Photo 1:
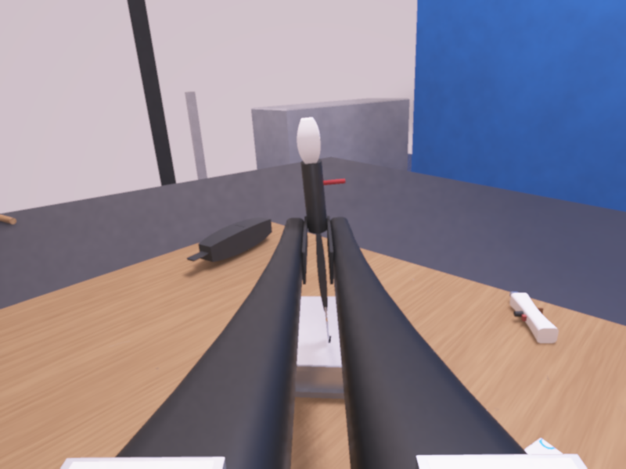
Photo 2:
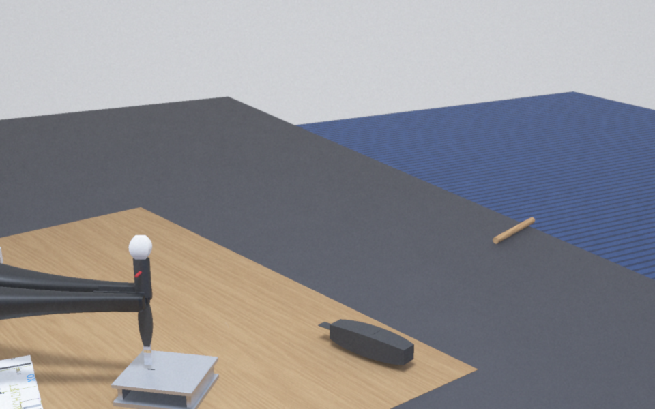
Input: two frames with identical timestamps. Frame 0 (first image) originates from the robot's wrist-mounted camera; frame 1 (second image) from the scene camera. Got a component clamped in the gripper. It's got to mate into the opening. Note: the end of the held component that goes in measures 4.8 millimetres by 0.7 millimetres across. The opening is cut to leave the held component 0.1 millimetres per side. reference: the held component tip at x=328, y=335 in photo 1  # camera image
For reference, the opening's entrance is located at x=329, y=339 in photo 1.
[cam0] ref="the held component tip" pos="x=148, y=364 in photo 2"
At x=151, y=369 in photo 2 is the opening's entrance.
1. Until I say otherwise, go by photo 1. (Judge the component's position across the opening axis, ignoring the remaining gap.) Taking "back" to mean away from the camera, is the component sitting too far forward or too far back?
too far forward
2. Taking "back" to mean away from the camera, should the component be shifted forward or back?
back
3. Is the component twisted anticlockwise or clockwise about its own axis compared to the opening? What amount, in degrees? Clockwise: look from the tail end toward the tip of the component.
Hard to tell from this view: probably between 18° clockwise and 13° anticlockwise. A closer look or another angle would help.
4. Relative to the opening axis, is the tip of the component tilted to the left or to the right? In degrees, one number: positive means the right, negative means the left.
3
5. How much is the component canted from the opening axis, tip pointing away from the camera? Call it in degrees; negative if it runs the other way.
1
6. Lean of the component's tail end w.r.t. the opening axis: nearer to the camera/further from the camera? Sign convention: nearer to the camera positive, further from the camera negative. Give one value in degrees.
1
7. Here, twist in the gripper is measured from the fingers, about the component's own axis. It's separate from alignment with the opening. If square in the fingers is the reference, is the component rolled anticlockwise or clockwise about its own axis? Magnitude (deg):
Can't tell exactly from this view: somewhere between 12° clockwise and 19° anticlockwise. I'd look again from closer, or from another side.
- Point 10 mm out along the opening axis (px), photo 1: x=328, y=318
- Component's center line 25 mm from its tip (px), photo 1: x=322, y=279
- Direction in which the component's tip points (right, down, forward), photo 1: [0.10, 0.93, 0.36]
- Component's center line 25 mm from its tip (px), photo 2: x=145, y=327
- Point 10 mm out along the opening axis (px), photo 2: x=150, y=355
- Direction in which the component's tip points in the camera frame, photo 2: [0.01, 0.97, 0.25]
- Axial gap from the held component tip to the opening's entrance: 3 mm
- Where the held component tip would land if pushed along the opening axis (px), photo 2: x=148, y=369
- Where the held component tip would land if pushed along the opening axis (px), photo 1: x=328, y=342
